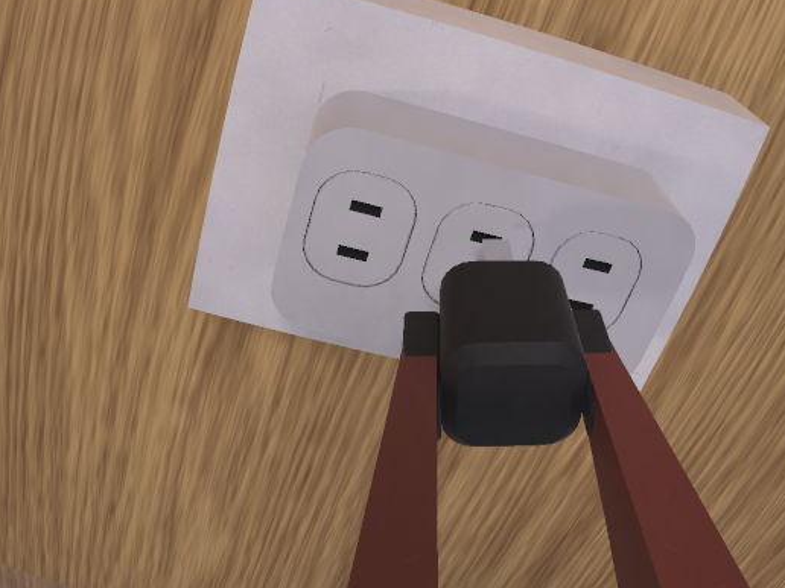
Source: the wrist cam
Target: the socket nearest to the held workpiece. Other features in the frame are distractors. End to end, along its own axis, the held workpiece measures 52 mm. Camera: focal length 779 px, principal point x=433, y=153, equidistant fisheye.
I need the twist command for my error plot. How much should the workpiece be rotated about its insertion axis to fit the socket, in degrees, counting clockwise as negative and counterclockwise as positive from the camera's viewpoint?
-17.2°

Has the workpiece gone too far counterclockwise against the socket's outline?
Yes

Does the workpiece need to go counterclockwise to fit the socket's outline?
No

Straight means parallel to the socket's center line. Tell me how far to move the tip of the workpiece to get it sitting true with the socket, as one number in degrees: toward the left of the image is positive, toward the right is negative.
2.8°

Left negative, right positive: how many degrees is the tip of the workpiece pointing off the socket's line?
2.8°

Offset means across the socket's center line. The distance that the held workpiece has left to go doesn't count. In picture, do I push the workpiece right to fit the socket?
No

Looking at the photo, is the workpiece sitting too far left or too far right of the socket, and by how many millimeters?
Too far right, 4 mm

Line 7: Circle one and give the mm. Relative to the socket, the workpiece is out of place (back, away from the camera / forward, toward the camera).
Forward, toward the camera, 3 mm

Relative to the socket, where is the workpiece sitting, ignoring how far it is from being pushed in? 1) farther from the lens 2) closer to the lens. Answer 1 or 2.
2

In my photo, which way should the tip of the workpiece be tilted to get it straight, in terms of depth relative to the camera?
Toward the camera

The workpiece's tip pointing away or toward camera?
away

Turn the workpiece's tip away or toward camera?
toward
